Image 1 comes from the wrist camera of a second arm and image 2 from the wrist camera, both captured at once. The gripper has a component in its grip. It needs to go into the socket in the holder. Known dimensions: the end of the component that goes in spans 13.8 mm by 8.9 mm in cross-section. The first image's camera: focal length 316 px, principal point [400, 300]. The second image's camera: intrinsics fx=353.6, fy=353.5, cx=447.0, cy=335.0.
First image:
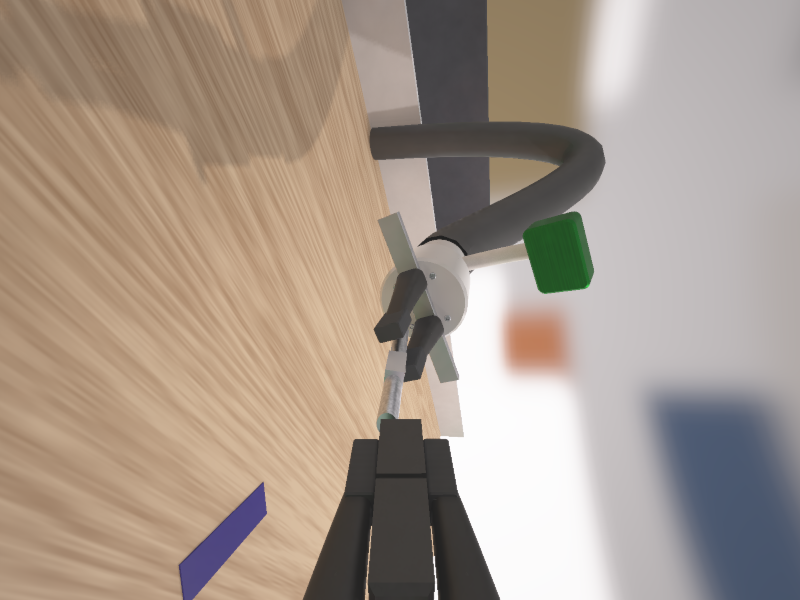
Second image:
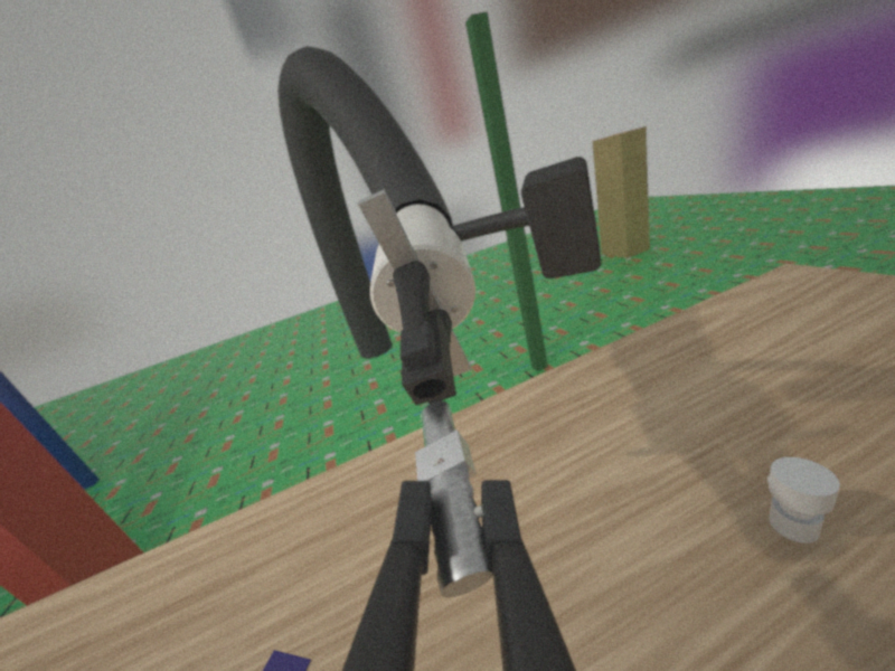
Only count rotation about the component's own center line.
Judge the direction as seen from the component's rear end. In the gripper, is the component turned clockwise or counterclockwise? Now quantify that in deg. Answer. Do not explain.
counterclockwise, 29°
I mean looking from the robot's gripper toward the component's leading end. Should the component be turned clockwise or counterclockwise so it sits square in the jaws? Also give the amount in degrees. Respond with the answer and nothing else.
clockwise, 29°
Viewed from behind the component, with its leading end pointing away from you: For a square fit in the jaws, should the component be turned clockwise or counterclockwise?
clockwise
